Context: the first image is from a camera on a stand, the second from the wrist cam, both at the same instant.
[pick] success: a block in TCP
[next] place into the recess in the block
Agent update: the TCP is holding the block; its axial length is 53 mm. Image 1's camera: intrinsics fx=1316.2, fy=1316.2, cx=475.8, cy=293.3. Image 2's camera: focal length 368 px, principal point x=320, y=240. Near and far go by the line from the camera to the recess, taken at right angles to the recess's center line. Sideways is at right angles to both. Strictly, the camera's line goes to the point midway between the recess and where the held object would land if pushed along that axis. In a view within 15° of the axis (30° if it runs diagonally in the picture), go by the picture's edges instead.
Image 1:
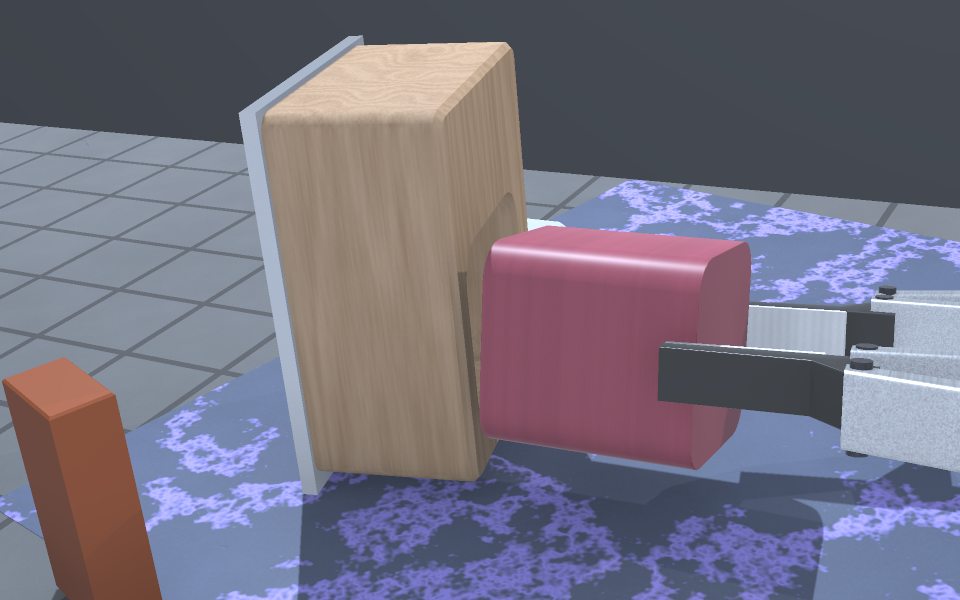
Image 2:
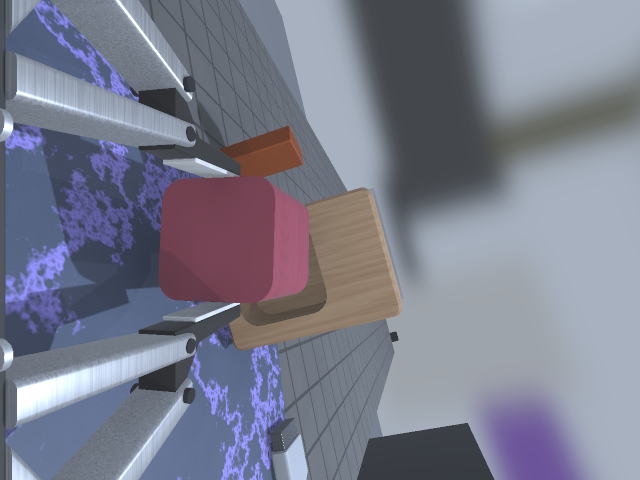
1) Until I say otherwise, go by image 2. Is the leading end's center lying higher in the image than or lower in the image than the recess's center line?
Higher
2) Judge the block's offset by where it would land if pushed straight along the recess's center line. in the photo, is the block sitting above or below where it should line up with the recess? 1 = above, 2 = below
1
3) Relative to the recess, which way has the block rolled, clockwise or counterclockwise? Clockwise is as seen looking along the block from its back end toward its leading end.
Clockwise
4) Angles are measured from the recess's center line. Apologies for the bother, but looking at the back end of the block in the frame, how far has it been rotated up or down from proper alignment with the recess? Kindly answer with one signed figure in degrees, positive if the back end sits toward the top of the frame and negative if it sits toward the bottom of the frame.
+8.9°
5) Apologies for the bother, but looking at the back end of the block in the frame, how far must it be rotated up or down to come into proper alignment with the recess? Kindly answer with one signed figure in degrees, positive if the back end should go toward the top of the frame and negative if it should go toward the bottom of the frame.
-8.9°
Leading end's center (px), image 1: x=521, y=328
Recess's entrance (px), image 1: x=498, y=305
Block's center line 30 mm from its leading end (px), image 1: x=632, y=341
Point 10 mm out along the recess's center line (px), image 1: x=534, y=306
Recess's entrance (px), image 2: x=275, y=275
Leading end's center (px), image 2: x=263, y=246
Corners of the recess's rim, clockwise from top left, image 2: x=221, y=242, x=306, y=218, x=331, y=309, x=245, y=329
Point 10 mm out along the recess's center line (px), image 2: x=269, y=278
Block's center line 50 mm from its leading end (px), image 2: x=218, y=239
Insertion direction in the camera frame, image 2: [0.18, -0.07, 0.98]
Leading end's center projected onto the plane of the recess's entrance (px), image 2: x=270, y=245
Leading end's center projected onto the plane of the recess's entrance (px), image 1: x=481, y=326
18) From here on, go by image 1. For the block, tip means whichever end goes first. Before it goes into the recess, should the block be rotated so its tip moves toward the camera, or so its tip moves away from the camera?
It should be rotated so its tip moves toward the camera.
